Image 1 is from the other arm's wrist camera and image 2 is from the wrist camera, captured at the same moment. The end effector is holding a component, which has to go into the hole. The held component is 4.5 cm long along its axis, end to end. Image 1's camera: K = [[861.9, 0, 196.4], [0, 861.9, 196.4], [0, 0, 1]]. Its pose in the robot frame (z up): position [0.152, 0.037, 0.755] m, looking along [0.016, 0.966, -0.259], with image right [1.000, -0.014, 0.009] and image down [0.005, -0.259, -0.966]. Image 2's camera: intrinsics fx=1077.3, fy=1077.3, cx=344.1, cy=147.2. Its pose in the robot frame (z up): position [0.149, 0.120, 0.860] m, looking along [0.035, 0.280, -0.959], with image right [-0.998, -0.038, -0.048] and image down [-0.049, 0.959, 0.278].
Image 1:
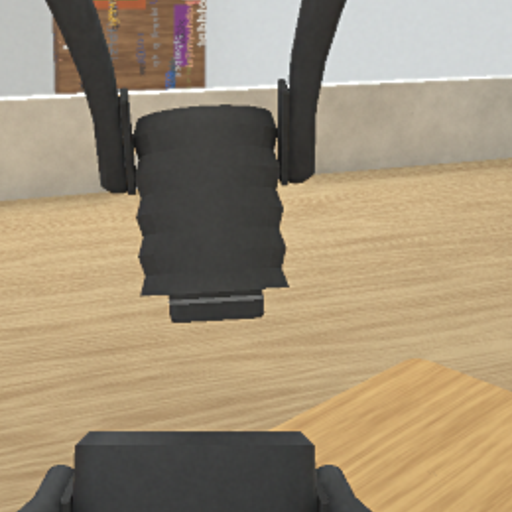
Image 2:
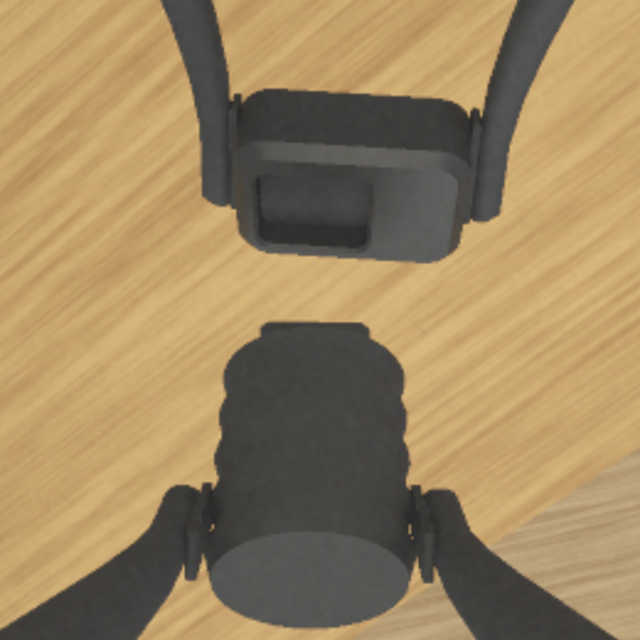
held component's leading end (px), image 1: (216,319)
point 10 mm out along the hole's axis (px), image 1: (229,382)
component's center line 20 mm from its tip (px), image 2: (312,446)
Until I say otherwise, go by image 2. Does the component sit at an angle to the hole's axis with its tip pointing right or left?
left
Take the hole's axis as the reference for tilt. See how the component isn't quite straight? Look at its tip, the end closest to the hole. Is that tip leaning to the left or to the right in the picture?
Left
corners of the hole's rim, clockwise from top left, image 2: (254,175), (371,183), (366,252), (259,245)
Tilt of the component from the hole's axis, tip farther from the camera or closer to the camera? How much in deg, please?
11 deg farther
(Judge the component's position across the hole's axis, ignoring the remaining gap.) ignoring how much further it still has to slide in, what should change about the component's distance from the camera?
make it closer
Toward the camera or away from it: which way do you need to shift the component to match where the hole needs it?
Toward
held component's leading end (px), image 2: (314,357)
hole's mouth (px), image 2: (312,215)
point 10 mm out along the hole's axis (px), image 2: (308,257)
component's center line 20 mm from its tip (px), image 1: (210,228)
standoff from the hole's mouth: 25 mm
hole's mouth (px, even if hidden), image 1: (230,433)
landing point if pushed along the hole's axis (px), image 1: (217,434)
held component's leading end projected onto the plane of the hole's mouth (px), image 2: (324,250)
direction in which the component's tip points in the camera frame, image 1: [0.06, 0.99, -0.11]
